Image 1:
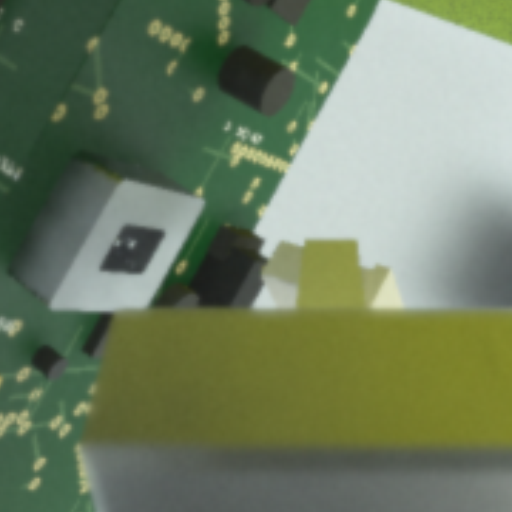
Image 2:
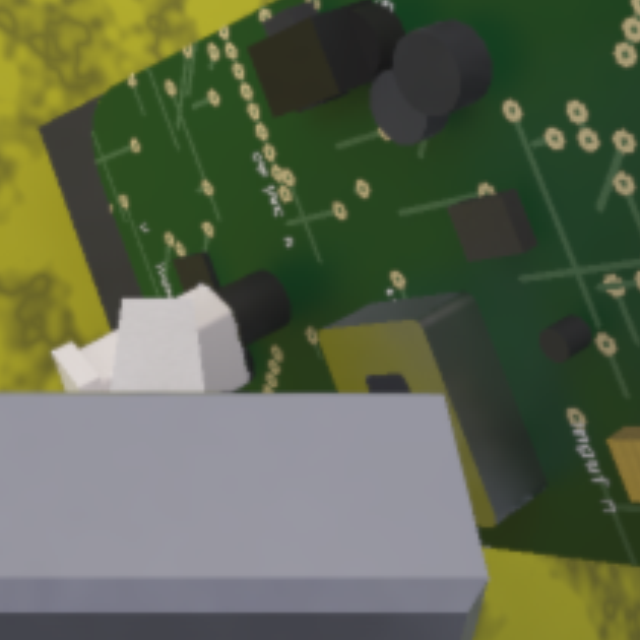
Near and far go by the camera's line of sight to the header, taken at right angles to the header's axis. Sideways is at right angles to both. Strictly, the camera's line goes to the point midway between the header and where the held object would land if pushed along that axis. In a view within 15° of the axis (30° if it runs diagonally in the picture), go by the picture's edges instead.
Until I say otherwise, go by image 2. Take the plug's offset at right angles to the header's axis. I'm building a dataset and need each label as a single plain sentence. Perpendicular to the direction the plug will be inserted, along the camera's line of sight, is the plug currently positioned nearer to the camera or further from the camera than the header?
It is positioned further from the camera.

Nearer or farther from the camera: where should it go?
nearer

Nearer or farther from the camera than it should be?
farther

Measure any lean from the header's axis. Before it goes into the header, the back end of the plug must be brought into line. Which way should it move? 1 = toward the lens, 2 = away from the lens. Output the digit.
1

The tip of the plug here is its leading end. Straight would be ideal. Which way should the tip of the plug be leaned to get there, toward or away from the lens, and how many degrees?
Away from the lens, 14°

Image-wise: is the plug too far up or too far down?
Too far up

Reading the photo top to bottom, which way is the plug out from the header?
Toward the top

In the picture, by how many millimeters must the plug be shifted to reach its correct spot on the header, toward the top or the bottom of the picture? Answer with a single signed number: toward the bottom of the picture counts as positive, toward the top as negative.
+14.8 mm
